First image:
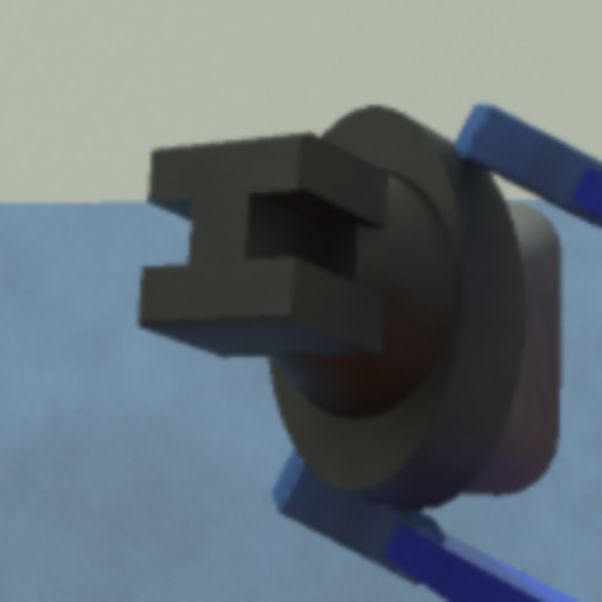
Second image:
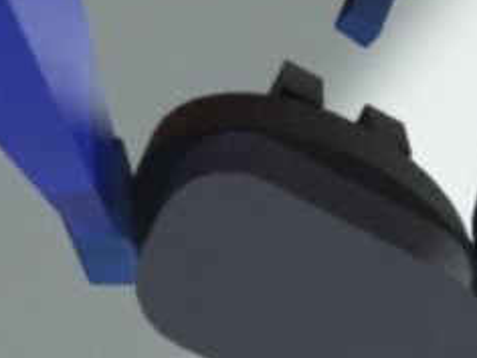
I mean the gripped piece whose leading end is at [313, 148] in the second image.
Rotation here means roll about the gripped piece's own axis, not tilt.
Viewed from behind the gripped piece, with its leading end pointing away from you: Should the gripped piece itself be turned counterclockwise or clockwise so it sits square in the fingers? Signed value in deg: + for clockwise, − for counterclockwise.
-29
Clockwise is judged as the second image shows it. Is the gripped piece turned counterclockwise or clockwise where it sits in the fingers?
clockwise
